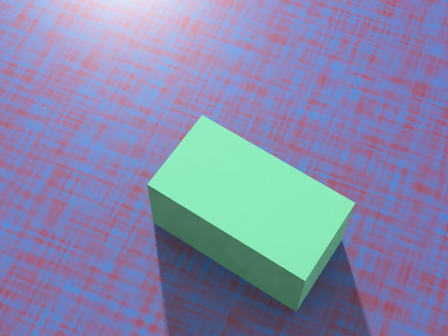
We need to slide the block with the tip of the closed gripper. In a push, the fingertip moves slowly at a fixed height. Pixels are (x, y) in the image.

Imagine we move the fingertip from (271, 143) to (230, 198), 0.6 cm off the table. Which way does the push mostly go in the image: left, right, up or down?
down

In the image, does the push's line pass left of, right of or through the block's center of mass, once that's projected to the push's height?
Left of it

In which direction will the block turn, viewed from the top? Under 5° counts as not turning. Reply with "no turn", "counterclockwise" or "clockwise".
counterclockwise
